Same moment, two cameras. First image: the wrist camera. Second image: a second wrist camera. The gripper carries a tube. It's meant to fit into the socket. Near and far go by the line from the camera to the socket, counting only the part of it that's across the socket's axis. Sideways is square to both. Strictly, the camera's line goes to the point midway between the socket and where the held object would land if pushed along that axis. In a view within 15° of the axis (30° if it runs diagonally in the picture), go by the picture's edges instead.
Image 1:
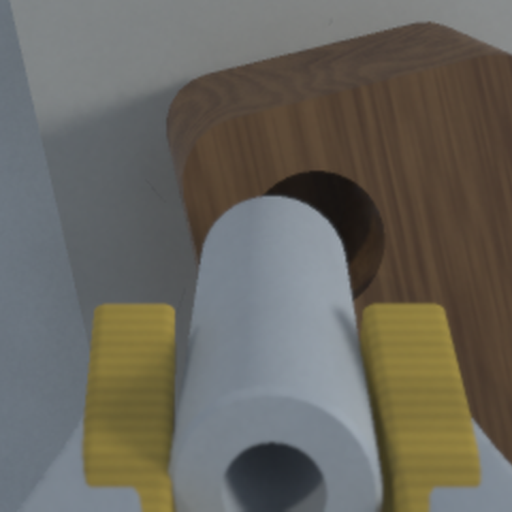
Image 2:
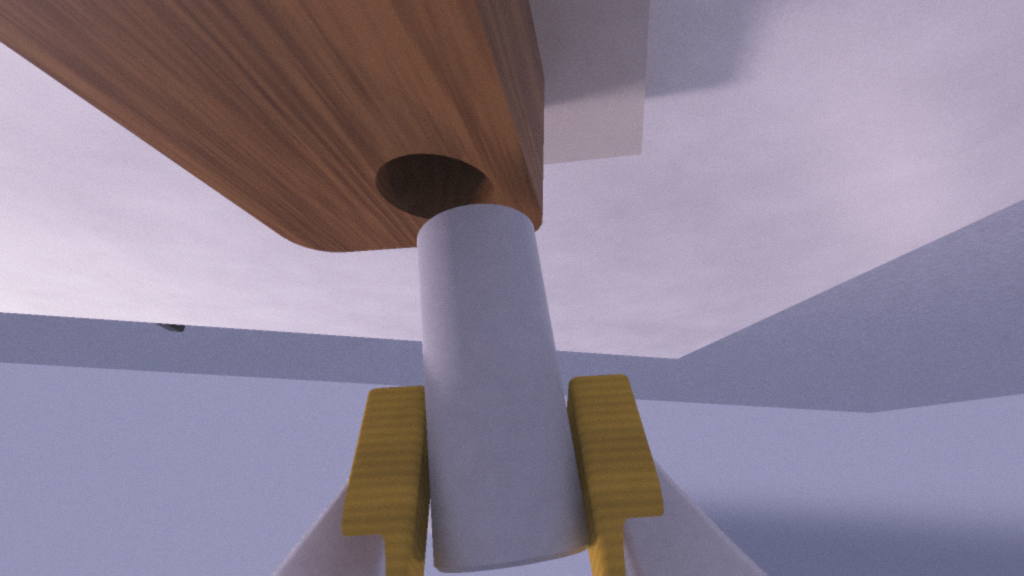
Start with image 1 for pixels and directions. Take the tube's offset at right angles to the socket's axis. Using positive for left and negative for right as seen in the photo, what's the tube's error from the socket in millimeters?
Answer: +6.6 mm
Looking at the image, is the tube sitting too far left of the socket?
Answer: Yes
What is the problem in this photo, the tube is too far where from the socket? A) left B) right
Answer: A
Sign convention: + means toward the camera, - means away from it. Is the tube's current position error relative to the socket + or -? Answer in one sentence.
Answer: The error is +.
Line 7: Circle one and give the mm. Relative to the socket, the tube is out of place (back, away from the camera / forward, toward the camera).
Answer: Forward, toward the camera, 3.6 mm
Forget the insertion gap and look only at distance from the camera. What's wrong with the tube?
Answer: Too close to the camera.
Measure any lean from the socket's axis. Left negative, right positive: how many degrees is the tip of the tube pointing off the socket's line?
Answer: 10°
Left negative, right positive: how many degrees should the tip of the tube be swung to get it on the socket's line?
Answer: -10°
